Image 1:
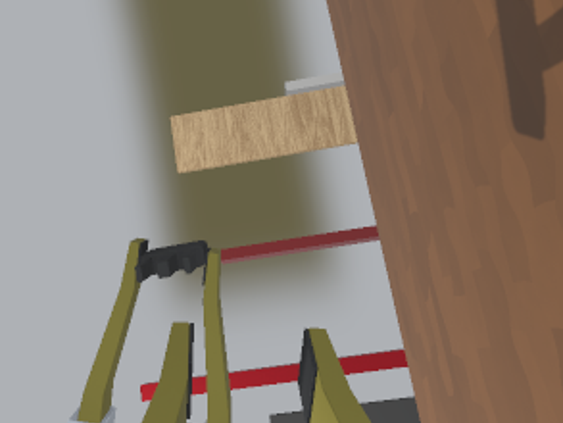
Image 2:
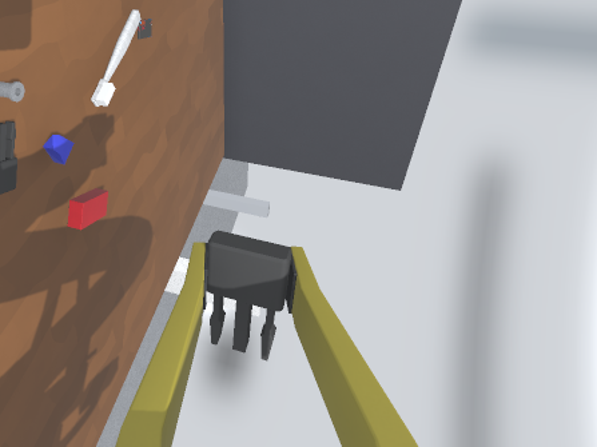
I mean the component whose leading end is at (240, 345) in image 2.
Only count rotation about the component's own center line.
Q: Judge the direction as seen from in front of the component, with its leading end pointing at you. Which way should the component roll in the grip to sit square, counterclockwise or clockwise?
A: clockwise

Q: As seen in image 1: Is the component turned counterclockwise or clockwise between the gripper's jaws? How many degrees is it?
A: counterclockwise, 18°

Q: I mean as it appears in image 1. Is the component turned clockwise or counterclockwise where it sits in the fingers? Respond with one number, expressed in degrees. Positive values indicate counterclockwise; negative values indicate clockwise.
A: 18

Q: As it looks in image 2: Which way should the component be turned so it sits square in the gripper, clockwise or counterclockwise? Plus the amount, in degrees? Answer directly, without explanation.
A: counterclockwise, 18°
